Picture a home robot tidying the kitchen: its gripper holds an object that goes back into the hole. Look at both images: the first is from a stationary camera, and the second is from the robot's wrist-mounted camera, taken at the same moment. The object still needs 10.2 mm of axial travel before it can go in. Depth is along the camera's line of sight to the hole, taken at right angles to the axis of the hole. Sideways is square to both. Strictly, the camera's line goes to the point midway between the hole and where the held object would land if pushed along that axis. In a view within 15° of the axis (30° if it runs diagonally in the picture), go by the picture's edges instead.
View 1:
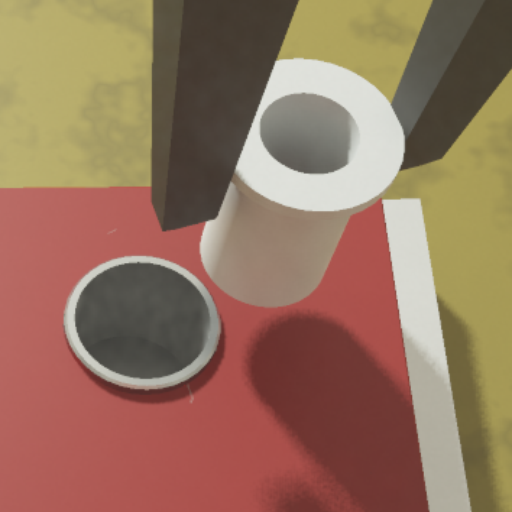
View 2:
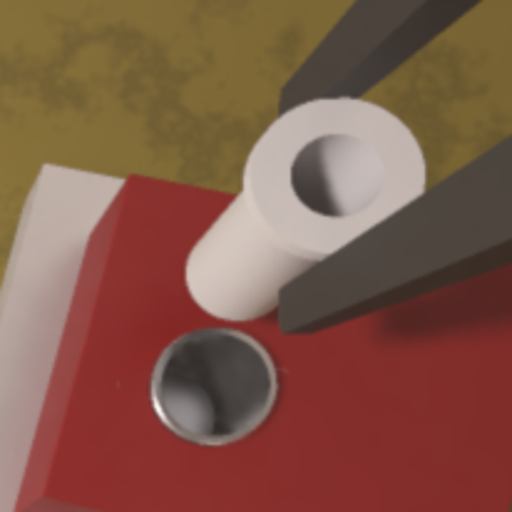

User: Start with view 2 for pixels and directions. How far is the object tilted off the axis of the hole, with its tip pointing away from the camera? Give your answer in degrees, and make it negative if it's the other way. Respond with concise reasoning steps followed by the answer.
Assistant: If it were straight, the object would be seen about 33° from end-on
It's seen about 35° from end-on
Its back end leans 35 - 33 = 2° further from the camera, so its tip points nearer to the camera
So: -2
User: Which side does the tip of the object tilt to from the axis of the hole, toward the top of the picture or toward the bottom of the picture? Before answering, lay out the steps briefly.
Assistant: Tip at (238, 272)
20 mm back along its center line: (302, 208)
If it were straight, that would be at (302, 214)
The difference has a component of 4.2 px toward the top of the picture
At about 6.33 px/mm, that's 4.2 / 6.33 = 0.7 mm
Its back end leans asin(0.7 / 20) = 2° that way, so its tip points toward the bottom of the picture
So: down
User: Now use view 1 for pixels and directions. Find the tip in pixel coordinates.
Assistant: (263, 253)
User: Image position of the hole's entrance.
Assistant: (142, 319)
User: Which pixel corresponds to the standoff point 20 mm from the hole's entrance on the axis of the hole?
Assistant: (157, 245)
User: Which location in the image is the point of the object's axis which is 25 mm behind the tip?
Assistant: (303, 149)
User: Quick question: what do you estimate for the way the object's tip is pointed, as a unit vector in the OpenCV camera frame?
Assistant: [-0.02, 0.48, 0.88]
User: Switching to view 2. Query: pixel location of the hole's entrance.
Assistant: (215, 384)
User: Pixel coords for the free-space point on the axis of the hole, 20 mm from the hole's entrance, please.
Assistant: (271, 346)
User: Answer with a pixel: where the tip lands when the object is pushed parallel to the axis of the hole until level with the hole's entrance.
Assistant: (211, 296)
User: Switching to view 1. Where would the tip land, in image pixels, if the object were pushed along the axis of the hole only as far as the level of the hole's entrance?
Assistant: (252, 290)
